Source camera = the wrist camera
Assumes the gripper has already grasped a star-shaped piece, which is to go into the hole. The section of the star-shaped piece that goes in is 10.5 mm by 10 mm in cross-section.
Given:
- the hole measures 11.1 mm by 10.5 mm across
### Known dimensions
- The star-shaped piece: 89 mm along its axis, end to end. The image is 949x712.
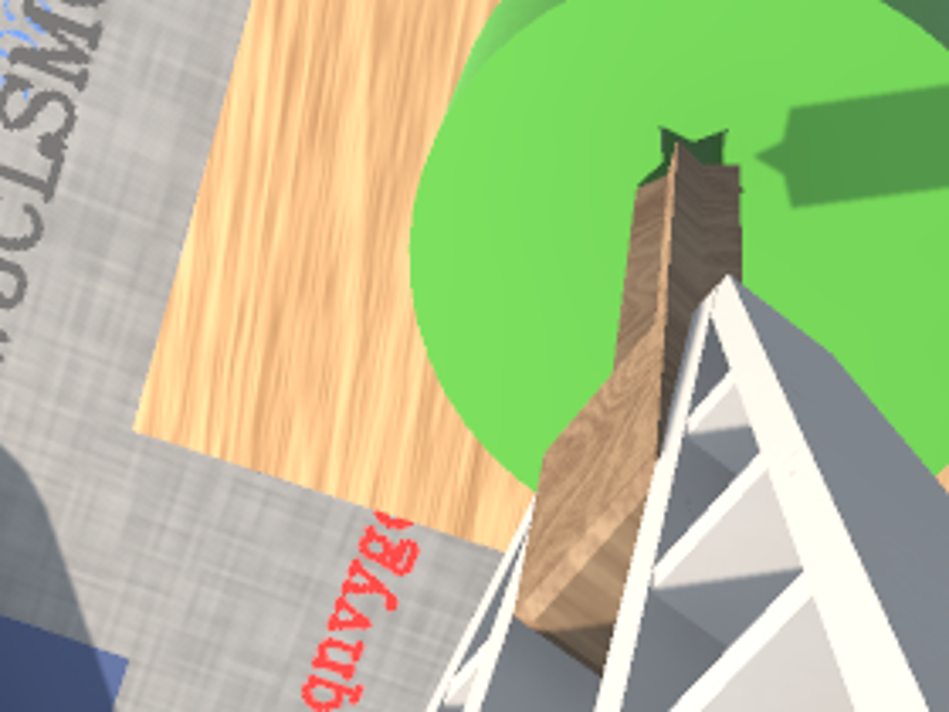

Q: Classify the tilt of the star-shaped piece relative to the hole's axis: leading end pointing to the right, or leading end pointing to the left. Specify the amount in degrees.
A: 0°

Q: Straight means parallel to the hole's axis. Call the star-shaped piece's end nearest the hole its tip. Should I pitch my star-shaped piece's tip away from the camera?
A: No.

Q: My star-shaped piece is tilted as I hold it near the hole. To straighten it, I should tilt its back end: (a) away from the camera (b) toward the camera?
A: a
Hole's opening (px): [692, 172]
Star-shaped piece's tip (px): [692, 193]
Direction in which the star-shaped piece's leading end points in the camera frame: [0.00, -0.41, 0.91]

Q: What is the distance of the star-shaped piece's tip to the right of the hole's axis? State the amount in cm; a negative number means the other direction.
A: 0.01
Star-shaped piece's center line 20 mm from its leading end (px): [689, 256]
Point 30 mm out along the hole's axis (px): [685, 281]
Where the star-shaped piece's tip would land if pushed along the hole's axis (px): [693, 172]

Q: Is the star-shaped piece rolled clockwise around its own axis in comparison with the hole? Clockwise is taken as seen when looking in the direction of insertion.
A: Yes

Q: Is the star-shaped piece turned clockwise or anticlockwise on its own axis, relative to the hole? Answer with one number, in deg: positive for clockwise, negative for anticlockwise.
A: 19
